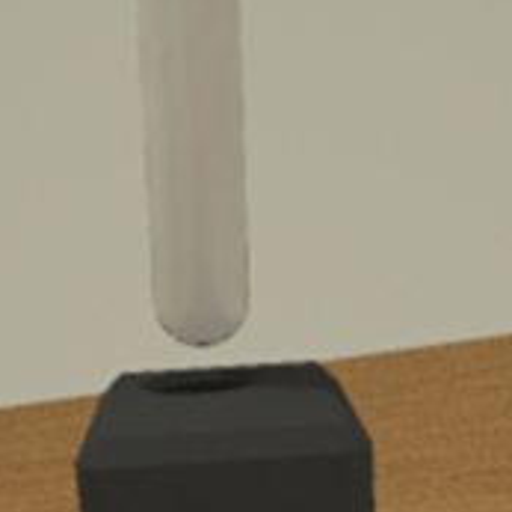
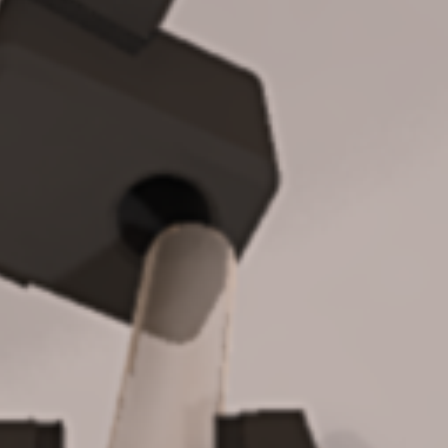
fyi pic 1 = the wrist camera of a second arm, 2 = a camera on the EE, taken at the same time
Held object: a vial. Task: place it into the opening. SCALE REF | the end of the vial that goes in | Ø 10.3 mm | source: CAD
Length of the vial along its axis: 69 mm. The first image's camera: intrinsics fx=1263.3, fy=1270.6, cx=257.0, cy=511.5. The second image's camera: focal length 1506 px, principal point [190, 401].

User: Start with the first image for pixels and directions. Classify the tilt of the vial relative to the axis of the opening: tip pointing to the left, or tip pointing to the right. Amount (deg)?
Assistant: left, 1°

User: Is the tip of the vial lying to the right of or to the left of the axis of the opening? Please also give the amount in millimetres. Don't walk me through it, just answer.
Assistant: 0 mm

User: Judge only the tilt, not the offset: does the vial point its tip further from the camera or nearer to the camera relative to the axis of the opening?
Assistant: further

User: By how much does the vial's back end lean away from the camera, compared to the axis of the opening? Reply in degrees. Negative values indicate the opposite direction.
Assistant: -5

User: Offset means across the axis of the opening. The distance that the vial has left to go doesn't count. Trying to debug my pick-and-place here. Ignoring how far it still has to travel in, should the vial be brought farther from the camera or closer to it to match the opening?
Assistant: Closer

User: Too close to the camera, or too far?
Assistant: Too far.
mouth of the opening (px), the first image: [201, 381]
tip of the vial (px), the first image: [202, 345]
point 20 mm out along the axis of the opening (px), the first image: [187, 183]
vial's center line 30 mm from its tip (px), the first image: [189, 45]
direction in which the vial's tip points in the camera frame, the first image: [0.03, 0.93, 0.36]
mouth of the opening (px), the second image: [163, 222]
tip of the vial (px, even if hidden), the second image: [193, 250]
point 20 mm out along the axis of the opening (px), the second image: [165, 303]
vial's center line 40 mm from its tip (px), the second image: [166, 435]
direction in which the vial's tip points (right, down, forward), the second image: [0.06, -0.51, 0.86]
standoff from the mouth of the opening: 3 mm
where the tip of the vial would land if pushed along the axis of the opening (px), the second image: [193, 238]
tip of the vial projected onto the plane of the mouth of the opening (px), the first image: [205, 374]

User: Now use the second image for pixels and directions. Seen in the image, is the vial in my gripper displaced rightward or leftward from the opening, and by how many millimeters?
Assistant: Rightward, 3 mm

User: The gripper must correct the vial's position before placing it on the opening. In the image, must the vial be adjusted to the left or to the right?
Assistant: To the left
